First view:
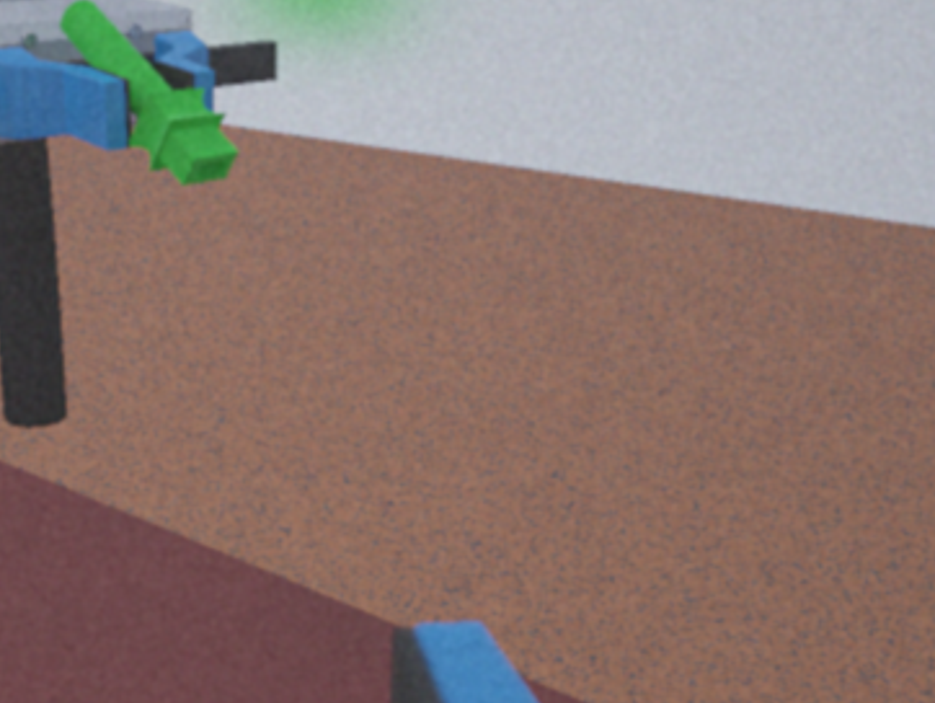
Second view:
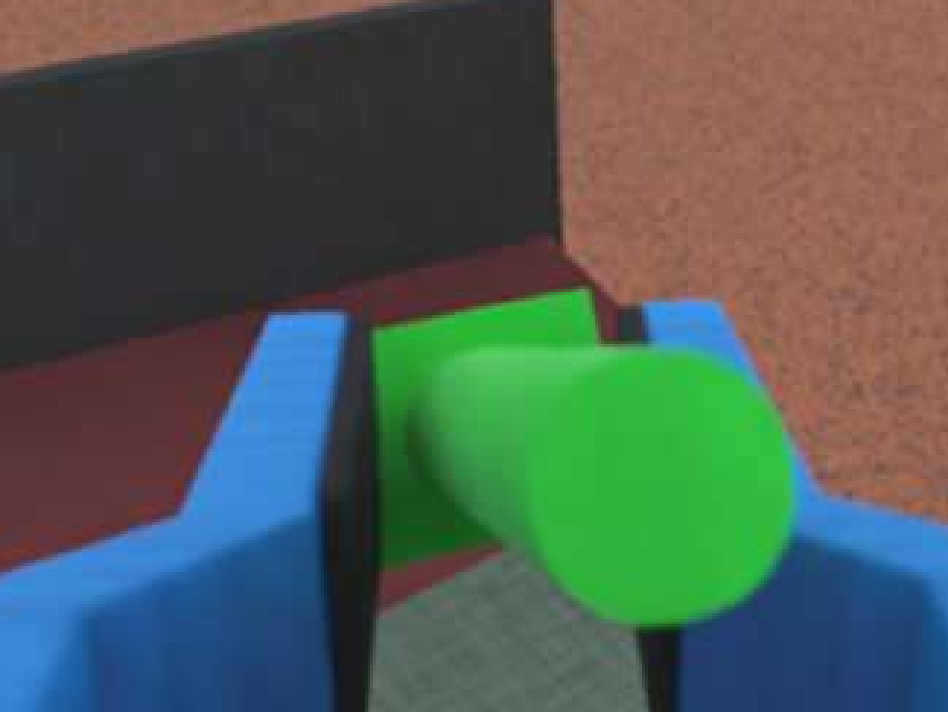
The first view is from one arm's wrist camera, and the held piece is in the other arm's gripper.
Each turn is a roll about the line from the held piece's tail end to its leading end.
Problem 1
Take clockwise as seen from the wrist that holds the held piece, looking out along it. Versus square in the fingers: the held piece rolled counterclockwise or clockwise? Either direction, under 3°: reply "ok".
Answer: counterclockwise
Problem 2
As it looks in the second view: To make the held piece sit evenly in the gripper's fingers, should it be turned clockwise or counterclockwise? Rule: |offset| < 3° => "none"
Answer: clockwise
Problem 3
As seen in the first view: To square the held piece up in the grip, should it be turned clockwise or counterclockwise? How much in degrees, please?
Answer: 10° counterclockwise
